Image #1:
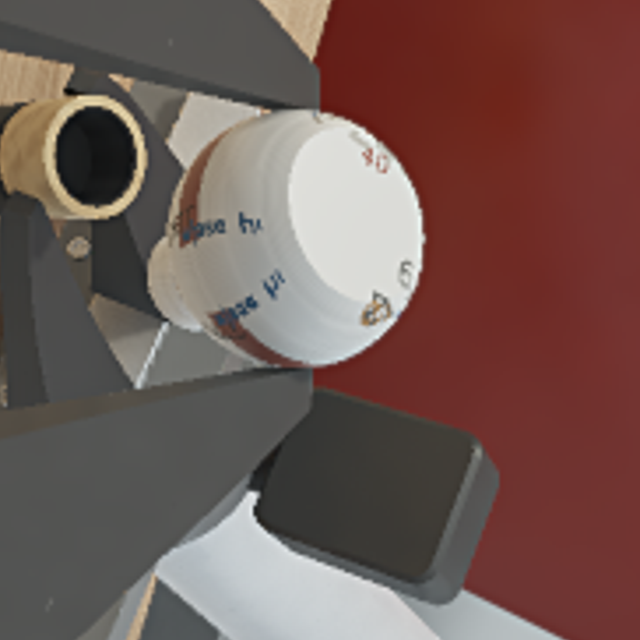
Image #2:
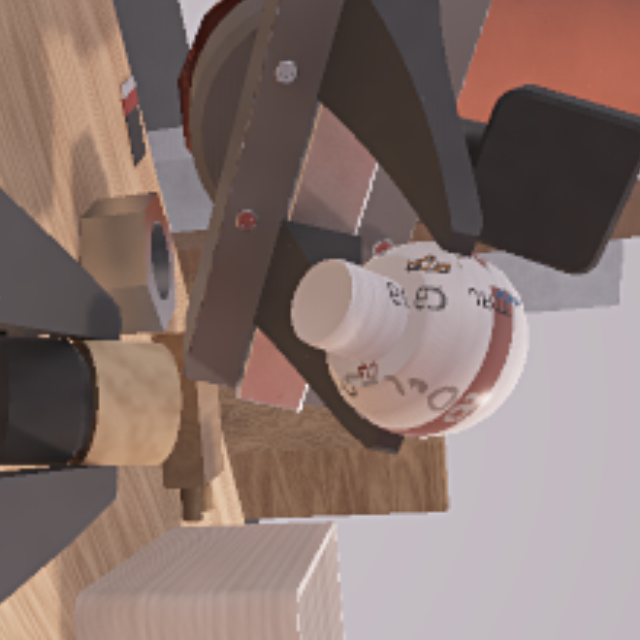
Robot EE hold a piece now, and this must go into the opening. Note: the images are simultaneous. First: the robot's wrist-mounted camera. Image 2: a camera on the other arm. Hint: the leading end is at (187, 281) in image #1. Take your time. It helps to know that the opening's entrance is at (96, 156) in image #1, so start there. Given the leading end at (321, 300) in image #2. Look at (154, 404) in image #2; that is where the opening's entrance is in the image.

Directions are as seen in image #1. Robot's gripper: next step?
Tilt the piece's rear end 15.4° toward the bottom of the picture and 2.4° further from the camera, pivoting on its leading end. Move the piece 15.4 mm toward the top of the picture and 1.6 mm further from the camera. Then slide it straight in.

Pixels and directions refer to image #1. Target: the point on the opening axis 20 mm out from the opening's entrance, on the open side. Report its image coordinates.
(193, 152)

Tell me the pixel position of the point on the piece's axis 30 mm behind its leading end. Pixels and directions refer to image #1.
(357, 214)

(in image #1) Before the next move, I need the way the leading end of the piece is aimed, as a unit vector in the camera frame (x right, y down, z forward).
[-0.63, 0.23, 0.74]

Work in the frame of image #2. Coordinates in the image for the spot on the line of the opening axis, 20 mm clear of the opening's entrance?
(287, 407)

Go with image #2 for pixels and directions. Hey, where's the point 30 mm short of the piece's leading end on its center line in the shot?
(470, 357)

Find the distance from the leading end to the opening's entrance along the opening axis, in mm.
20.9 mm

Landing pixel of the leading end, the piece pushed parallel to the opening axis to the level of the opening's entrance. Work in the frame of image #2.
(177, 291)

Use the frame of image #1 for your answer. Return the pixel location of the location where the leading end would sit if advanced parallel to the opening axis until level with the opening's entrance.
(86, 275)

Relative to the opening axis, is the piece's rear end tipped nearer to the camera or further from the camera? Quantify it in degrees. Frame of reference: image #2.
further, 9.2°

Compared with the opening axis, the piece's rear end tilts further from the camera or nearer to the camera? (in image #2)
further

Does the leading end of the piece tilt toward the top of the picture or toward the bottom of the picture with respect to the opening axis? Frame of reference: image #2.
up

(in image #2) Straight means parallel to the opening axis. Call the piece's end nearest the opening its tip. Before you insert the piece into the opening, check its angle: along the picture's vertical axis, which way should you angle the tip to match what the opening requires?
Down
